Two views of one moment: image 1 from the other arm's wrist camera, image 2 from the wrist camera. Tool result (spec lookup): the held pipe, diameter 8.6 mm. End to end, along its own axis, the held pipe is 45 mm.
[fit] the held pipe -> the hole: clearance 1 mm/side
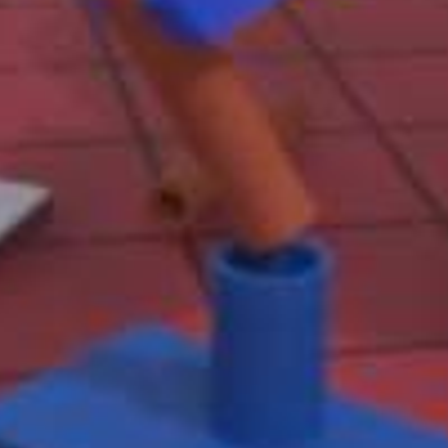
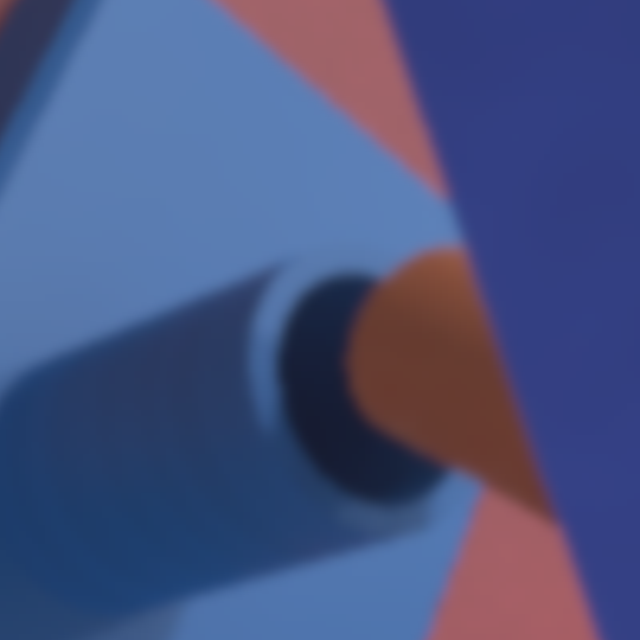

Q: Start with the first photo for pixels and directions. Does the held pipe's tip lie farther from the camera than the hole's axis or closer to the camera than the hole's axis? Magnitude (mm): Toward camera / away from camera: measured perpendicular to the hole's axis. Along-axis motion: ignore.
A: 0.5 mm closer
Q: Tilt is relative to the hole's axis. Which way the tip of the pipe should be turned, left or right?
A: It should be turned to the left.
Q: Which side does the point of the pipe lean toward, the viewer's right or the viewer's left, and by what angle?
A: The viewer's right, 31.8°
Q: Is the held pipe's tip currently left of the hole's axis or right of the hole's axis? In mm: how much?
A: 1.2 mm right
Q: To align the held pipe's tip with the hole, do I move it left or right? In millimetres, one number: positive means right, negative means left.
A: -1.2
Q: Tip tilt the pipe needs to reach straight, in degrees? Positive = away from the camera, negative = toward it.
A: +4.8°
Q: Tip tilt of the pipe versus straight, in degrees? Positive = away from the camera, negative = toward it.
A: -4.8°
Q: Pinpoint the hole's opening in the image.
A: (271, 257)
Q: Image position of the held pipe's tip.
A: (283, 229)
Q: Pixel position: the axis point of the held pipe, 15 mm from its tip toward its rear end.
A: (213, 113)
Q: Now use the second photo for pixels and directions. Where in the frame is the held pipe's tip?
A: (434, 342)
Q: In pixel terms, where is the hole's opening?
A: (374, 389)
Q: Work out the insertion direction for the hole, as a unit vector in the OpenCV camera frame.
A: [-0.77, 0.18, 0.61]
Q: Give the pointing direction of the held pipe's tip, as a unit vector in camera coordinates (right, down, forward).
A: [-0.70, -0.37, 0.61]
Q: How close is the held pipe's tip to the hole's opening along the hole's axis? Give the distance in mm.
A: 3.7 mm
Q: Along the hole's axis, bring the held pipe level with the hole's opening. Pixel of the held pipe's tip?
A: (379, 362)
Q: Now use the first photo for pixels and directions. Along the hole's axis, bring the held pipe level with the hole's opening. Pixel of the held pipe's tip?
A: (282, 260)
